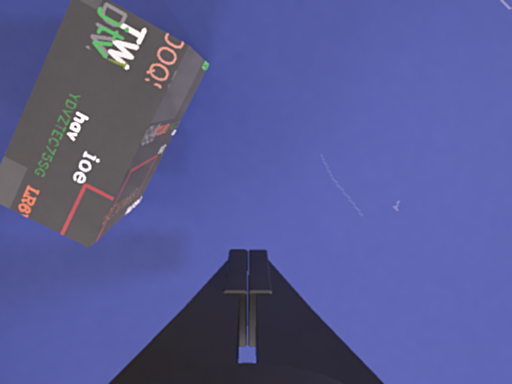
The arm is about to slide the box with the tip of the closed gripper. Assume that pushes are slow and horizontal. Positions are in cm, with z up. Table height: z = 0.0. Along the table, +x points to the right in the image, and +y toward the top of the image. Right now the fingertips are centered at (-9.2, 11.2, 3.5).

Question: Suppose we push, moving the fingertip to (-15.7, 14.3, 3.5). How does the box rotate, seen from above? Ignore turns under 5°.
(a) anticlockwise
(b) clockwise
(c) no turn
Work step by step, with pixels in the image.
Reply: The push goes from (248, 271) to (65, 191).
In the image, it goes mostly left.
The center of mass is at (116, 119). Projected to the push's height, it's at (111, 120).
The push's line passes below the center of mass.
Pushing left, below the center of mass, turns it clockwise.
Answer: b

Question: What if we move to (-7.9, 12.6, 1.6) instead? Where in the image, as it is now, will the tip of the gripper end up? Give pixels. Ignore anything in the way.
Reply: (280, 221)

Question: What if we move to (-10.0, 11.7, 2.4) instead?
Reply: (229, 250)
